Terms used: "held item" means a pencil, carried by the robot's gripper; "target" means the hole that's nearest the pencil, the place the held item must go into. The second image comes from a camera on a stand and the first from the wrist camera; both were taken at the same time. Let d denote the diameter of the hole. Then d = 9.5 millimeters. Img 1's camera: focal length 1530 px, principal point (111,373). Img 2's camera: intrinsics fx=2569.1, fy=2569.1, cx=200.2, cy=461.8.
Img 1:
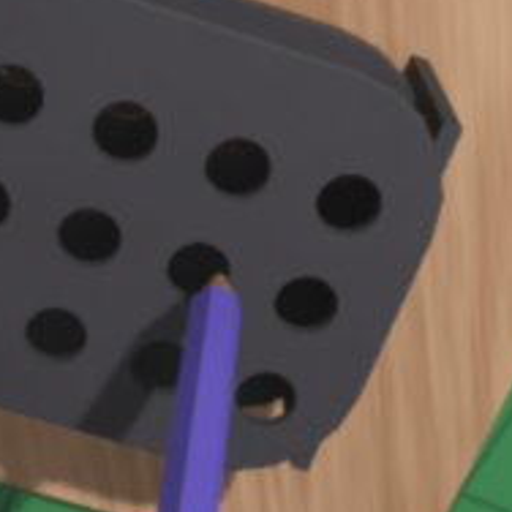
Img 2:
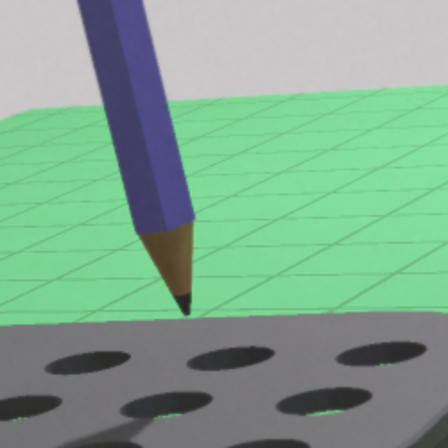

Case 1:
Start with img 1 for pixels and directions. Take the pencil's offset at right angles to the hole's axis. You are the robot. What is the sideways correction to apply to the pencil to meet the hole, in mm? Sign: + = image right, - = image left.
-3 mm
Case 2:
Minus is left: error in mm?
3 mm
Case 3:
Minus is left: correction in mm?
-3 mm
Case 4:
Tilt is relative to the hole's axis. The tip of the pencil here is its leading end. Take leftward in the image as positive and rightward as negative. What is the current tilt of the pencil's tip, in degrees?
-5°
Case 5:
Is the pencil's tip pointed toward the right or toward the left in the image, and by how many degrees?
Toward the right, 5°
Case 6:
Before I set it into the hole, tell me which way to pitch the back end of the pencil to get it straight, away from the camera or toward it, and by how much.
Toward the camera by 3°
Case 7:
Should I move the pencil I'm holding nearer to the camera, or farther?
I should move it farther.
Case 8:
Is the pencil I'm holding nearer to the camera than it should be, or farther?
It's nearer than it should be.
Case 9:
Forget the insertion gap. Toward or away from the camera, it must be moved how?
Away from the camera
